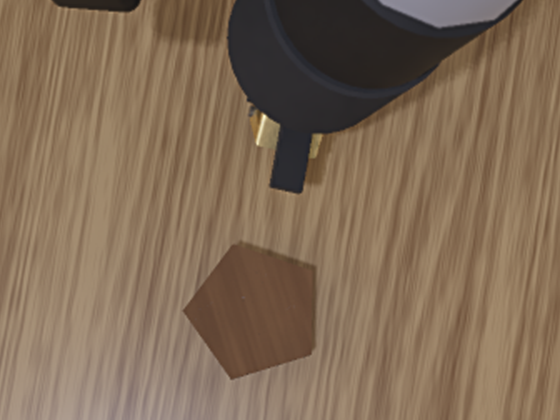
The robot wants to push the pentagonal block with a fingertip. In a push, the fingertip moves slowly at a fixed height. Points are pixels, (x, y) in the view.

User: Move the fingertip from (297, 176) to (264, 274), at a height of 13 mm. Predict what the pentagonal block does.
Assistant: It slides along with almost no turn.
